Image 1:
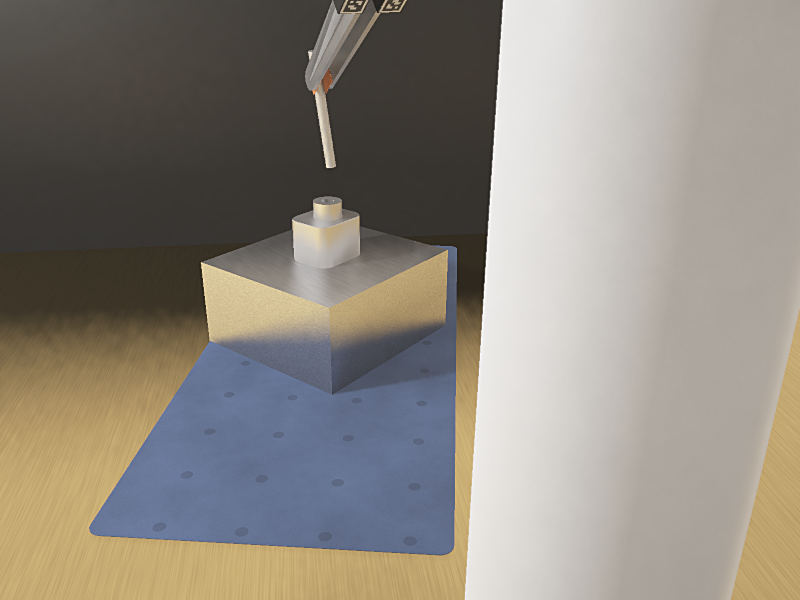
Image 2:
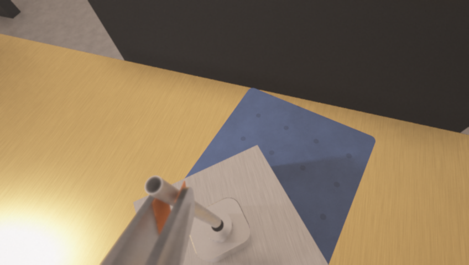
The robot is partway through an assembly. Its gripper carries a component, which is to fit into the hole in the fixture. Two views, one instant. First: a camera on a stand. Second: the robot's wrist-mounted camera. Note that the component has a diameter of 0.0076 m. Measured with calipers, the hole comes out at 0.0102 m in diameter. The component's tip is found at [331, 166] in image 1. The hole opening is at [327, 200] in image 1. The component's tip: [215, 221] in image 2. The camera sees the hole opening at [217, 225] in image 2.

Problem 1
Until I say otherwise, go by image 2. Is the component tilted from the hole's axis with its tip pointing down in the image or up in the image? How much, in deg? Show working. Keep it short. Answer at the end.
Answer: Tip at [215, 221]
50 mm back along its center line: [189, 205]
If it were straight, that would be at [201, 203]
The difference has a component of 2.1 px down in the image
At about 1.95 px/mm, that's 2.1 / 1.95 = 1.1 mm
Its upper end leans asin(1.1 / 50) = 1° that way, so its tip points up in the image
Answer: up, 1°
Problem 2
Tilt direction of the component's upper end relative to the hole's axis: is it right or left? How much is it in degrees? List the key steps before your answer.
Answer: Tip at [215, 221]
50 mm back along its center line: [189, 205]
If it were straight, that would be at [201, 203]
The difference has a component of 12.7 px left
At about 1.89 px/mm, that's 12.7 / 1.89 = 6.7 mm
Its upper end leans asin(6.7 / 50) = 8° that way, so its tip points right
Answer: left, 8°
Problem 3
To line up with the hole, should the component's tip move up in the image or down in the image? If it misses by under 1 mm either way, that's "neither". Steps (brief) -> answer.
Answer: Tip at [215, 221], hole at [217, 225]
Gap along the axis ≈ 28.1 mm
Pushed straight in, it lands at [221, 228]
Its miss has a component of 3.7 px down in the image
Scale that way ≈ 1.33 px/mm
Offset = 3.7 / 1.33 = 2.8 mm
Answer: up
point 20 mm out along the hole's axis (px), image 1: [326, 176]
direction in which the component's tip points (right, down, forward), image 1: [0.10, 0.87, 0.48]
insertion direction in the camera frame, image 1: [-0.01, 0.91, 0.41]
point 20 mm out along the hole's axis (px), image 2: [213, 220]
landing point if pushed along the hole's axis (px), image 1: [332, 201]
